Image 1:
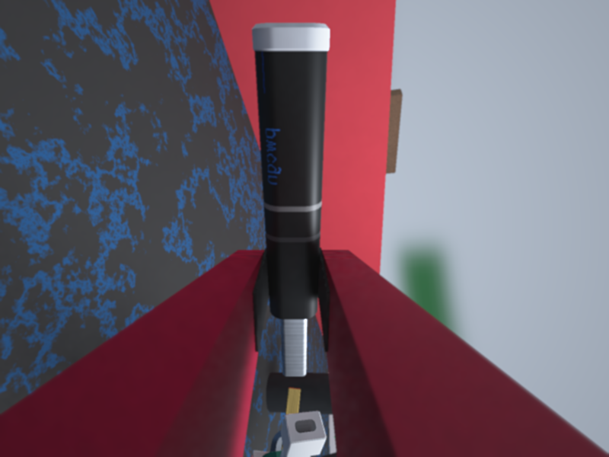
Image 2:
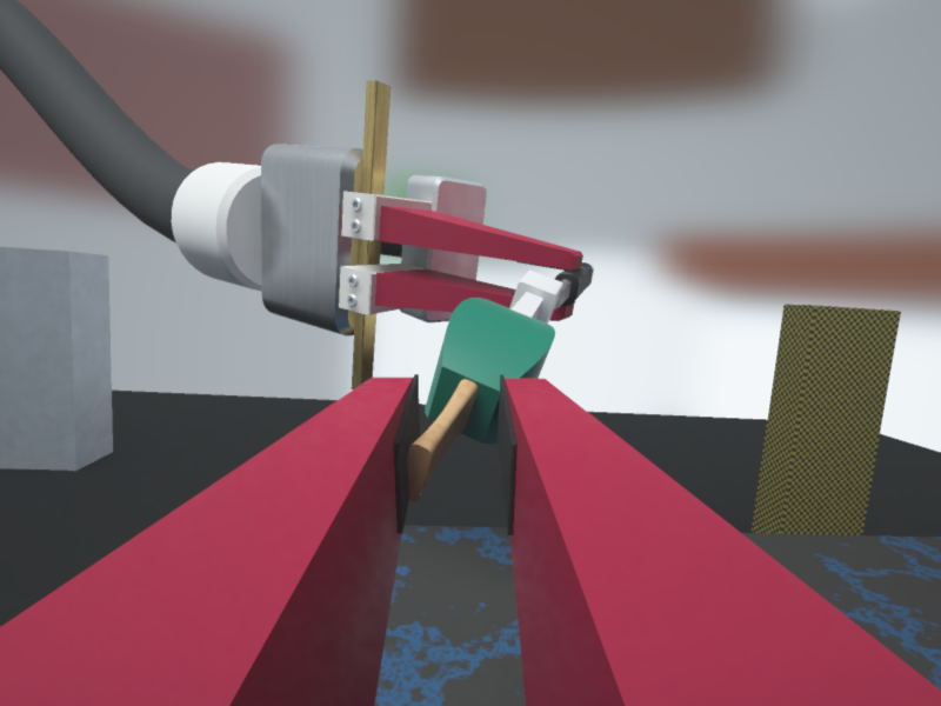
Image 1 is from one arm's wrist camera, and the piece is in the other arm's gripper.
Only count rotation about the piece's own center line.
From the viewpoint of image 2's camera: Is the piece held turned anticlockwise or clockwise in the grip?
clockwise
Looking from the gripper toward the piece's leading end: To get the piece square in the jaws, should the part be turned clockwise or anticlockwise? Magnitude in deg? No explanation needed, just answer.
anticlockwise, 15°
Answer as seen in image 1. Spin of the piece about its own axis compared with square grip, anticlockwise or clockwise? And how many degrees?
anticlockwise, 15°
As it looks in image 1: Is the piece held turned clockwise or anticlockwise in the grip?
anticlockwise
